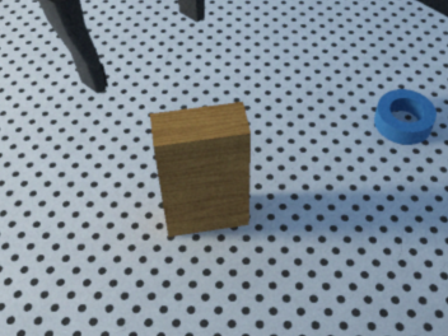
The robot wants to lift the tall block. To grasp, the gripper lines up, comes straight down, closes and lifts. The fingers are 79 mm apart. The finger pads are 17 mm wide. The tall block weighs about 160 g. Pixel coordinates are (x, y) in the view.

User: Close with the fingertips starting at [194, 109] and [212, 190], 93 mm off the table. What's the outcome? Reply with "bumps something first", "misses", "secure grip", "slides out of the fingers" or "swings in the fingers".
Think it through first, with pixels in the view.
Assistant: Way in: clear.
The fingers overlap it by 28 mm from their tips.
Width at the pads: 31 mm
Once gripped, the pads press on it head-on.
Weight: about 160 g
Center of mass: [203, 173], 1 mm horizontally from the middle of where it's gripped
The pads can hold that.
Answer: secure grip
